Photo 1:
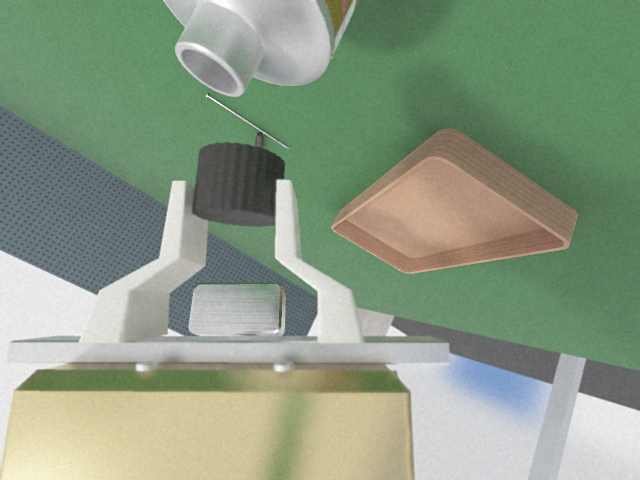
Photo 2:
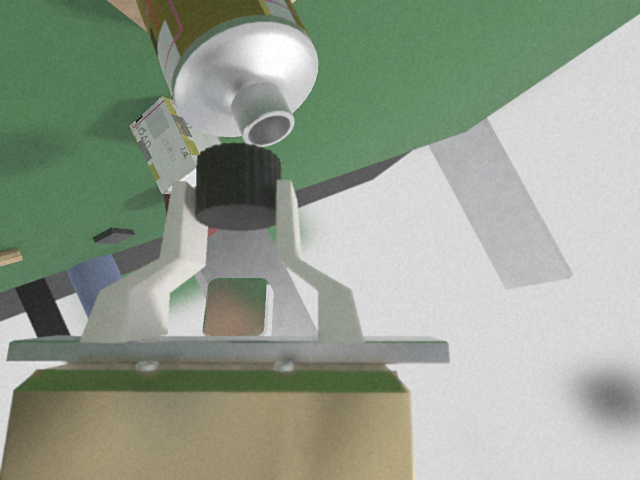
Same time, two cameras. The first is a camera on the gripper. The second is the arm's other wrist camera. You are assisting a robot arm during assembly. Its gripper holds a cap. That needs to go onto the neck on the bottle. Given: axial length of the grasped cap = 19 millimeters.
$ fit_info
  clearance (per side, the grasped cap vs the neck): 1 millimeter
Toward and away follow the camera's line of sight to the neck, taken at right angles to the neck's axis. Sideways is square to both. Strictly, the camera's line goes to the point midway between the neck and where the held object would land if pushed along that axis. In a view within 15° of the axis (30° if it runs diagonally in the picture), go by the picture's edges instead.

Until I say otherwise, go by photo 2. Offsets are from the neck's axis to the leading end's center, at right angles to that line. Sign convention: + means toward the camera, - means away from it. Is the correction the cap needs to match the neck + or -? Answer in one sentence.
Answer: The correction is -.
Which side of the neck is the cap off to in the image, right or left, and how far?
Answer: Left, 14.3 mm
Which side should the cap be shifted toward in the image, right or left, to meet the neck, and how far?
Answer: Right, 14.3 mm
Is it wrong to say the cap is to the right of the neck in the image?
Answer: Yes
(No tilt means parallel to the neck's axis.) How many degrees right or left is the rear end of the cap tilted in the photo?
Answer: 20° left.
